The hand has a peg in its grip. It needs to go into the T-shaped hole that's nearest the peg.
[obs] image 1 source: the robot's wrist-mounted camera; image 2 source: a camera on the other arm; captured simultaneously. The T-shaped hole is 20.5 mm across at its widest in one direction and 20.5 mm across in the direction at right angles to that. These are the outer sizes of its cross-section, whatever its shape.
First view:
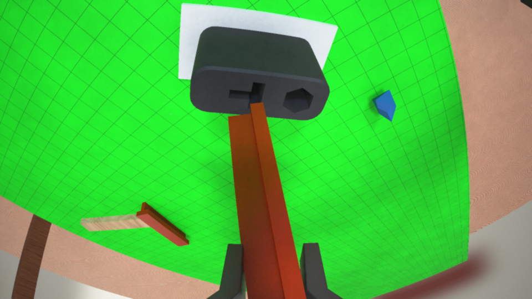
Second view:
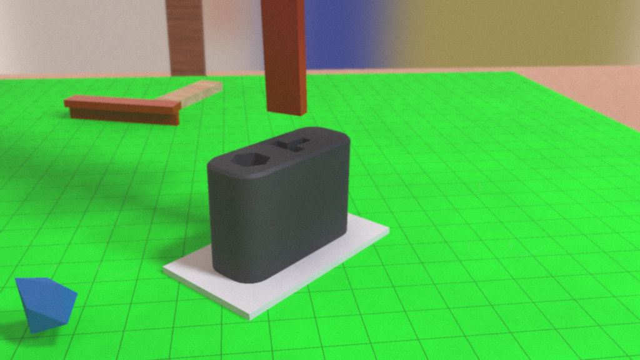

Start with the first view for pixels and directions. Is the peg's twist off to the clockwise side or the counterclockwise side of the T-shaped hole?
counterclockwise
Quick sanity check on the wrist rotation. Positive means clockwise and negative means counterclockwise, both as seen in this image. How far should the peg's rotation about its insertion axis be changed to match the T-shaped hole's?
13°
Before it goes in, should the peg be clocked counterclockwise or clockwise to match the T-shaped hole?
clockwise
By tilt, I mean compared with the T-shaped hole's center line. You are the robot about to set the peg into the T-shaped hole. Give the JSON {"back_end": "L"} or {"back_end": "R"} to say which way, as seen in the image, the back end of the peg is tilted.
{"back_end": "R"}
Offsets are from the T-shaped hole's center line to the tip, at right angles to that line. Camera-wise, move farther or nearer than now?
Nearer
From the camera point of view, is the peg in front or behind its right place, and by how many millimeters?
Behind, 1.7 mm
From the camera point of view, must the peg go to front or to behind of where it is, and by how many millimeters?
To front, 1.7 mm
